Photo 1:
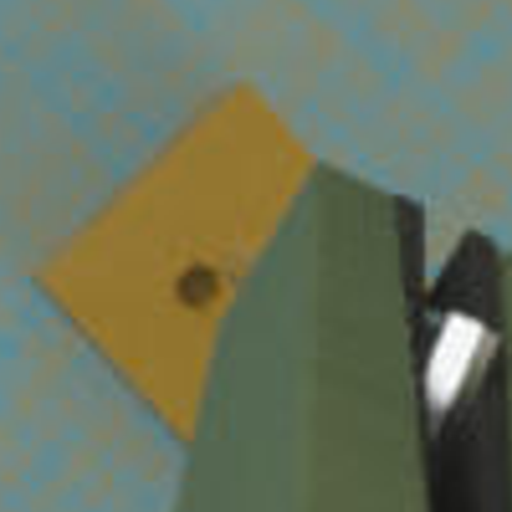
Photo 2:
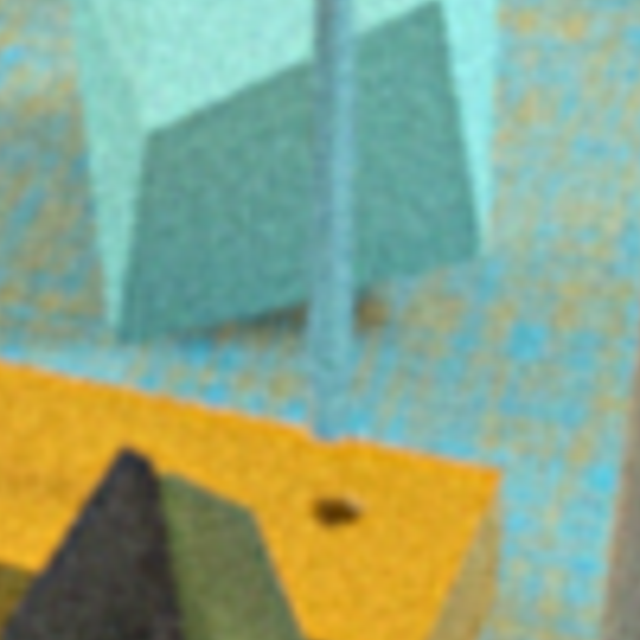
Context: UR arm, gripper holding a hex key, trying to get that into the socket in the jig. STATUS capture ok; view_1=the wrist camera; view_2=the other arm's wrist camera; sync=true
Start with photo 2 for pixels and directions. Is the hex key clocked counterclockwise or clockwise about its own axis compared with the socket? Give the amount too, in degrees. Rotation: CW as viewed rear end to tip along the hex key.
Can't tell exactly from this view: probably between 2 degrees counterclockwise and 34 degrees counterclockwise. I'd look again from closer, or from another side.
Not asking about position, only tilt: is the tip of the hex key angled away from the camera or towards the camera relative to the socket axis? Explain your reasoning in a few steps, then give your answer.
If it were straight, the hex key would be seen about 57° from end-on
It's seen about 59° from end-on
Its rear end leans 59 - 57 = 2° away from the camera, so its tip points towards the camera
Final answer: Towards
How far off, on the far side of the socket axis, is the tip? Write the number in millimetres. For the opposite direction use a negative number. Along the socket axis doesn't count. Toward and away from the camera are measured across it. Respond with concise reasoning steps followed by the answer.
Tip at (328, 432), socket at (335, 509)
Gap along the axis ≈ 8.3 mm
Pushed straight in, it lands at (327, 529)
Its miss has a component of 20.7 px towards the camera
Scale that way ≈ 7.98 px/mm
Offset = 20.7 / 7.98 = 2.6 mm
Final answer: -2.6
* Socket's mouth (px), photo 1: (198, 286)
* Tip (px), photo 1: (237, 266)
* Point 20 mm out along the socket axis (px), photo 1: (243, 294)
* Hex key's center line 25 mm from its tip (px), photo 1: (296, 288)
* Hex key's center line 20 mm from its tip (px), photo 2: (331, 183)
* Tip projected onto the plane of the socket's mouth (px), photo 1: (219, 263)
